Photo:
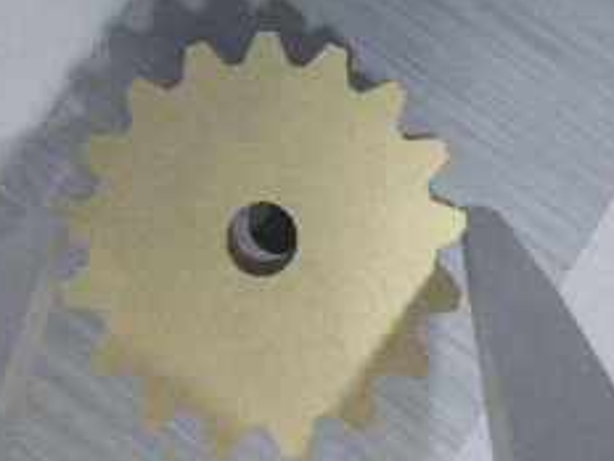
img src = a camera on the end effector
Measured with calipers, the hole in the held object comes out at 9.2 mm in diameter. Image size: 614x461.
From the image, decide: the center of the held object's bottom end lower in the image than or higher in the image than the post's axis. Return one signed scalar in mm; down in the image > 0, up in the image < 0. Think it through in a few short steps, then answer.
Leading end at [266, 225], post at [279, 221]
Gap along the axis ≈ 3.5 mm
Pushed straight on, it lands at [267, 221]
Its miss has a component of 0.1 px up in the image
Scale that way ≈ 7.44 px/mm
Offset = 0.1 / 7.44 = 0.0 mm
So: 0.0
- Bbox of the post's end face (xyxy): [248, 188, 311, 254]
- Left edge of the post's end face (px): [248, 221]
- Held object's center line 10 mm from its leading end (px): [262, 237]
